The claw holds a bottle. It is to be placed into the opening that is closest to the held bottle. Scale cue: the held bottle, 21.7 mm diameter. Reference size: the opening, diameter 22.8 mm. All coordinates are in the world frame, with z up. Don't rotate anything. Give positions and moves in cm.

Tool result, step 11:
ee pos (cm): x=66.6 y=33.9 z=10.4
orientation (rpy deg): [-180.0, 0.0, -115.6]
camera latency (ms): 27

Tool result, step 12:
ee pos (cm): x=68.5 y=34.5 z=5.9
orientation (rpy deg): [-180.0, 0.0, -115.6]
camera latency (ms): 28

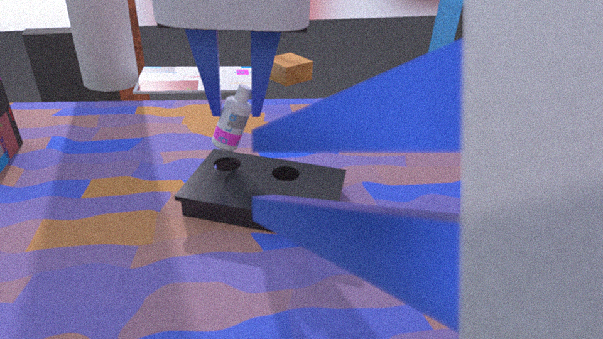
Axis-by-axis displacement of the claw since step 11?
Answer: x=1.9 y=0.6 z=-4.5
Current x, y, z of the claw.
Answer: x=68.5 y=34.5 z=5.9
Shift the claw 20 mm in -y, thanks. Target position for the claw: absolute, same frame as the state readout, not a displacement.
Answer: x=68.5 y=32.5 z=5.9
